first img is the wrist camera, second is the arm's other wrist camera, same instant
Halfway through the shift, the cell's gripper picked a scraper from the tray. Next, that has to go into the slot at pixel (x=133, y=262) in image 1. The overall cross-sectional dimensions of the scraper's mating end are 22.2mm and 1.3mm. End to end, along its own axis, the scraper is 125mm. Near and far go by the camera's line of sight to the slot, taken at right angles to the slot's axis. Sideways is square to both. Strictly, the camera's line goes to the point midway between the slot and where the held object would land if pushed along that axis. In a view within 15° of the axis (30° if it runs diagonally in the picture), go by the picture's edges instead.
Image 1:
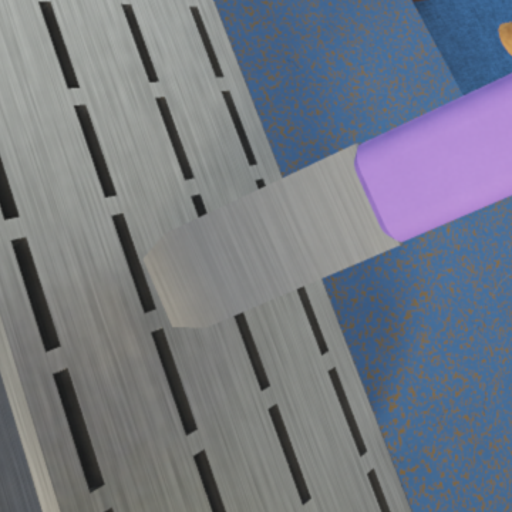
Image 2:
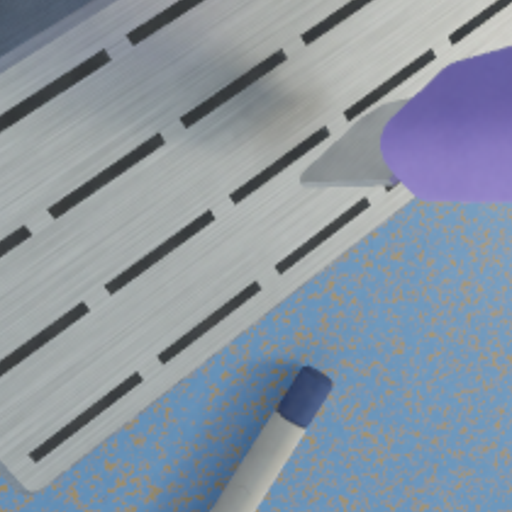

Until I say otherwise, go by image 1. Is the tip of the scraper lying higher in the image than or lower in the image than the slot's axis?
lower
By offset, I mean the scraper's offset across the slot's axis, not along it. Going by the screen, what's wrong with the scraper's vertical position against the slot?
It's low
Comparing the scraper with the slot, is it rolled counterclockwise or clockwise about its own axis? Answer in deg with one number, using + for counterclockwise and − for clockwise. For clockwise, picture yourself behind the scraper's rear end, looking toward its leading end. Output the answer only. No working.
6
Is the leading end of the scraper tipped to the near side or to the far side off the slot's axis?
near side
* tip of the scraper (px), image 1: (158, 292)
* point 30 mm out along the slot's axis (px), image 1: (198, 220)
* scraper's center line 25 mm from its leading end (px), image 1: (250, 251)
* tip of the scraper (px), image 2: (332, 146)
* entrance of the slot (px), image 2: (280, 164)
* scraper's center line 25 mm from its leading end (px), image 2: (373, 140)
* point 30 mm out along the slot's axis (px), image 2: (351, 209)
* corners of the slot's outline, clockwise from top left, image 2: (228, 195), (325, 124), (331, 135), (234, 205)
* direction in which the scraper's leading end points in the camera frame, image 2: [-0.37, 0.09, 0.92]
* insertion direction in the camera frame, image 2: [-0.52, -0.21, 0.83]
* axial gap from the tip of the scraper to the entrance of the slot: 6.5 mm
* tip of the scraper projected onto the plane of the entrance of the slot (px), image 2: (317, 138)
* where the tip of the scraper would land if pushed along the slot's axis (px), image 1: (145, 299)
